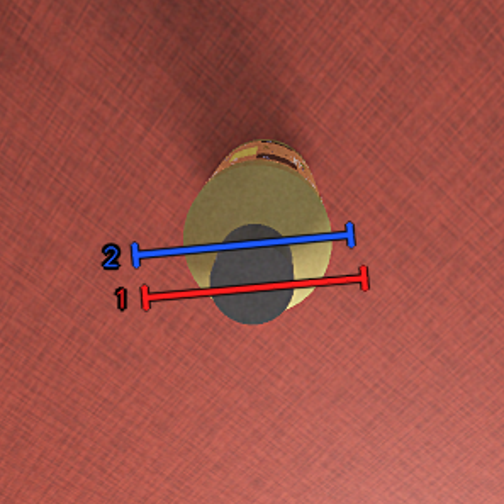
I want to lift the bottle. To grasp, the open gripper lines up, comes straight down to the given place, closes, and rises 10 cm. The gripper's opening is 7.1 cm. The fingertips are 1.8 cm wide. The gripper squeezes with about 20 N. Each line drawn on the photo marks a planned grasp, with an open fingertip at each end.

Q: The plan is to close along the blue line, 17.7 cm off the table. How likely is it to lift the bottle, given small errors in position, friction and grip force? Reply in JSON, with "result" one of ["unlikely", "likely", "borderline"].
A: {"result": "likely"}
